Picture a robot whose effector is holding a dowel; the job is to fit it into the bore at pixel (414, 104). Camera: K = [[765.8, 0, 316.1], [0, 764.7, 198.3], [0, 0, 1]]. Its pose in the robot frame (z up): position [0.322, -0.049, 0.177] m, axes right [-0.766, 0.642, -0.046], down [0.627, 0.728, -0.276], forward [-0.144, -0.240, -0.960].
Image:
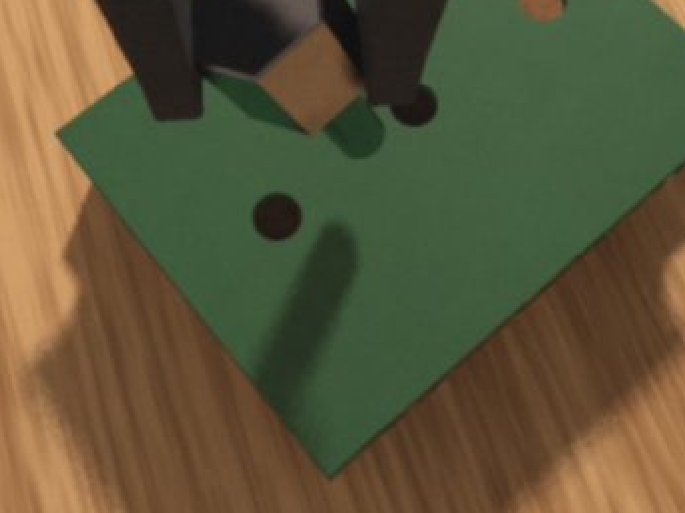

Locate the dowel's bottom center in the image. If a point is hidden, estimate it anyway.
(362, 137)
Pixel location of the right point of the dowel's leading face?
(382, 137)
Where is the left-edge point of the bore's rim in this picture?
(389, 101)
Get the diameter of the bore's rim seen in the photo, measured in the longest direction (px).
49 px
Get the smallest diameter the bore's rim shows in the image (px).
44 px
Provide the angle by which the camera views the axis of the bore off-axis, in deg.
23 degrees
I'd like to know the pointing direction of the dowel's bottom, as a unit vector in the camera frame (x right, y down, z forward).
[0.37, 0.30, 0.88]
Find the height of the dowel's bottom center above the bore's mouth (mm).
11.2 mm
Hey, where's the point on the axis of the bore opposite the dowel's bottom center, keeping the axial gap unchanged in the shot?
(418, 81)
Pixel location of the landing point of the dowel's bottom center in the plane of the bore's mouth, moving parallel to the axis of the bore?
(361, 157)
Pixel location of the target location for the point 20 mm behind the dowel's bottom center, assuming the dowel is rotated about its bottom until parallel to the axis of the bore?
(364, 93)
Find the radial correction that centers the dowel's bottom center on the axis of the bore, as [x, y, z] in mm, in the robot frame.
[-15.5, -1.6, 0.0]
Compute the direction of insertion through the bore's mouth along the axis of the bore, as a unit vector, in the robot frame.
[0.00, 0.00, -1.00]
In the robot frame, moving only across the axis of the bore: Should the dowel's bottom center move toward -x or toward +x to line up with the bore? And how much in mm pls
-x, 15.5 mm
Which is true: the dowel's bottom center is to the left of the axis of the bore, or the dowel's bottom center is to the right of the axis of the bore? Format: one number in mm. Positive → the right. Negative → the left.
-9.2
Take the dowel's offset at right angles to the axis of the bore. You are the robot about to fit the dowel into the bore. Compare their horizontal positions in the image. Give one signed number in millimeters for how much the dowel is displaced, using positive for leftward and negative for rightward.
+9.2 mm
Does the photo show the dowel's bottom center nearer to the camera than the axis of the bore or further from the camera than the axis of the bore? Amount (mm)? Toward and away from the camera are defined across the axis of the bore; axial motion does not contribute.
Nearer, 12.6 mm
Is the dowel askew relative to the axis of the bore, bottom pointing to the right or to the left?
Right
